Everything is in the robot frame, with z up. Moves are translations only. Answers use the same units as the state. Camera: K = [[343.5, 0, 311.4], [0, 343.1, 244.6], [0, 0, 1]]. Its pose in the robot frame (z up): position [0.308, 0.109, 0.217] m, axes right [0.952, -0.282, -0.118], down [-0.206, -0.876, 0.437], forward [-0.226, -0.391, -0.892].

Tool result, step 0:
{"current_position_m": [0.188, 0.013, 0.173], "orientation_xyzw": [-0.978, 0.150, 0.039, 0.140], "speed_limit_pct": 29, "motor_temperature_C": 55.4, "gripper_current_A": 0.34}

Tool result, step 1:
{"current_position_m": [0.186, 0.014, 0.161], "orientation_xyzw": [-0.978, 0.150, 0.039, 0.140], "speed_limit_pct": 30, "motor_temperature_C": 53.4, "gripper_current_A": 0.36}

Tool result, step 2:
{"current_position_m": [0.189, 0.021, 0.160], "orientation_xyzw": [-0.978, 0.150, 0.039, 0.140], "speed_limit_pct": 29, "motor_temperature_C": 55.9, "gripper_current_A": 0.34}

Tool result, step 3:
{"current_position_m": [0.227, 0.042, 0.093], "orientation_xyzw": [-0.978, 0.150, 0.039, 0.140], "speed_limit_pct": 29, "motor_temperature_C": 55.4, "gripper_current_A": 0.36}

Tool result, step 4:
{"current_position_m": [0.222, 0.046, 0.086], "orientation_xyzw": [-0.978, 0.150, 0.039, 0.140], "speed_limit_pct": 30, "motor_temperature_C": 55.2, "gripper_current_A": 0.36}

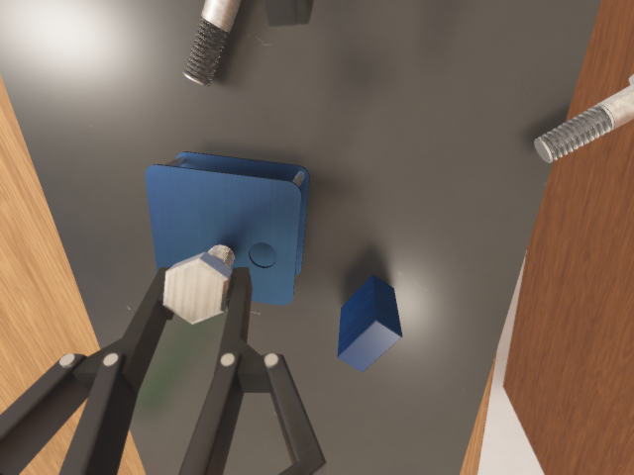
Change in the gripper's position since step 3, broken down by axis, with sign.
[-0.005, 0.004, -0.007]
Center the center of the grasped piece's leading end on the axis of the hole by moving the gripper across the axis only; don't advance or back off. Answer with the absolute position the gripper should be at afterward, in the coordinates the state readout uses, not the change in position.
[0.246, 0.039, 0.086]
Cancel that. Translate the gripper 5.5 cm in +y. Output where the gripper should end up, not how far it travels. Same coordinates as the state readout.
[0.222, 0.101, 0.086]
